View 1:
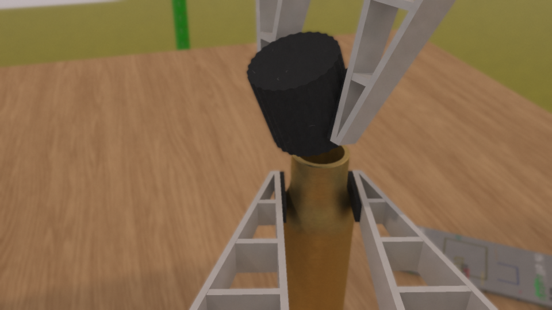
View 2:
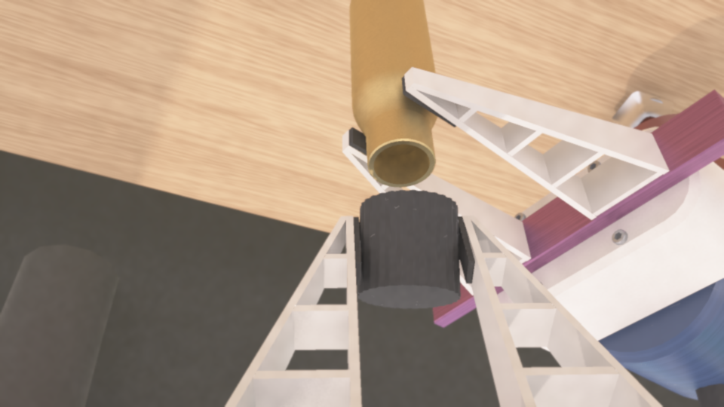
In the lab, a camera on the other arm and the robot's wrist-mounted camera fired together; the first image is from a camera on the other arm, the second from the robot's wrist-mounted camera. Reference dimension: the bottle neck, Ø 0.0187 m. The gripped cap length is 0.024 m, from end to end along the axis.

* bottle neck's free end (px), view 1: (320, 150)
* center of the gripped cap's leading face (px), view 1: (314, 125)
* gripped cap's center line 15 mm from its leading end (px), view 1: (301, 86)
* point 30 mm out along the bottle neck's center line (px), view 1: (326, 62)
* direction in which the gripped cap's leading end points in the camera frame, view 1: [0.29, 0.68, 0.67]
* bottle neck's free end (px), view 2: (401, 164)
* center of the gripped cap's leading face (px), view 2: (408, 208)
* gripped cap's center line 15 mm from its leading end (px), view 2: (408, 262)
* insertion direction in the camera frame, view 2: [-0.03, -0.75, 0.66]
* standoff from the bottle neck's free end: 12 mm
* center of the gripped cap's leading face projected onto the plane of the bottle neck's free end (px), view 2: (405, 177)
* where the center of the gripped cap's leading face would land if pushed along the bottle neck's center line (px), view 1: (312, 157)

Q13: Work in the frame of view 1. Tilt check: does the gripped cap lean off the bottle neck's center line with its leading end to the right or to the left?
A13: right

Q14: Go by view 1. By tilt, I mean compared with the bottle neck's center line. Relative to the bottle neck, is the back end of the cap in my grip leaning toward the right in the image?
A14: No

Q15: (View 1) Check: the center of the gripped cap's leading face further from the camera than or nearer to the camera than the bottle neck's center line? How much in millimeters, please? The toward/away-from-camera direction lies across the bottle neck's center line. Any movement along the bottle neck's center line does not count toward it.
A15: 4 mm nearer

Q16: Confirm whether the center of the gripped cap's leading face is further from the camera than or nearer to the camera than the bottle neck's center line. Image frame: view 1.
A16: nearer

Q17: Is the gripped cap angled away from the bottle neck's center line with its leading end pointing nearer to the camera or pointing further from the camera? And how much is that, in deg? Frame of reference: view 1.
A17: 13° further

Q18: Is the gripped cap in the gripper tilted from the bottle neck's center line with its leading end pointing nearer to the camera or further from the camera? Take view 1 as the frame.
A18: further

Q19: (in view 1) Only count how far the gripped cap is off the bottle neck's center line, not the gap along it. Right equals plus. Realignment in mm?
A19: 2 mm

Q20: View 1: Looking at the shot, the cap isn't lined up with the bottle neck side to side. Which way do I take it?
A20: Right
